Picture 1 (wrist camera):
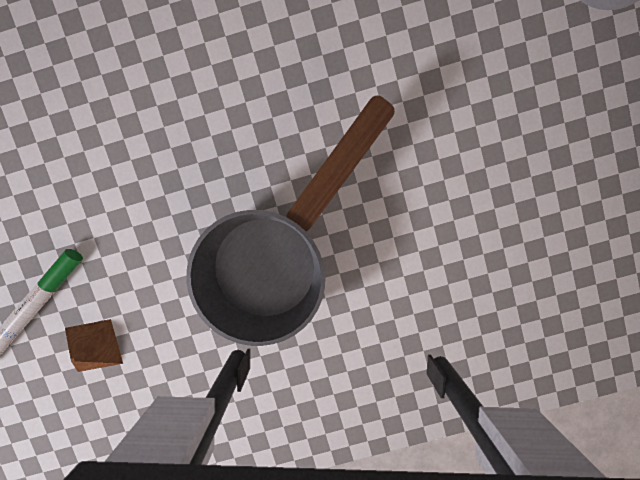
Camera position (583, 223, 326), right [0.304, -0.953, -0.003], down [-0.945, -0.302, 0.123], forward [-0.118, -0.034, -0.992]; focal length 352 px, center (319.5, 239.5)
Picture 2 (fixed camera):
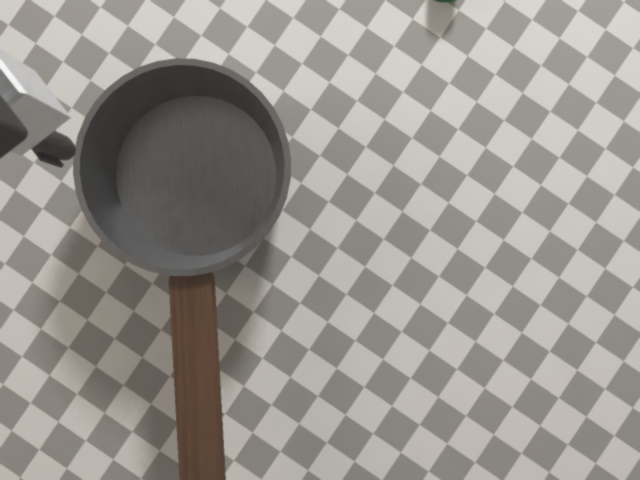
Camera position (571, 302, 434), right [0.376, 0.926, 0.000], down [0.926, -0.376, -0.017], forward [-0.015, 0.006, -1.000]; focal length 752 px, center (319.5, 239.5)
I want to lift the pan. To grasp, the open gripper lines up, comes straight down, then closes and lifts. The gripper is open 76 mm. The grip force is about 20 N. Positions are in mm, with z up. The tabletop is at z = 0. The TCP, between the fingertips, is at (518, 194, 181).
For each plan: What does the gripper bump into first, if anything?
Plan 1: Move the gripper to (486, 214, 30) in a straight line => Nothing
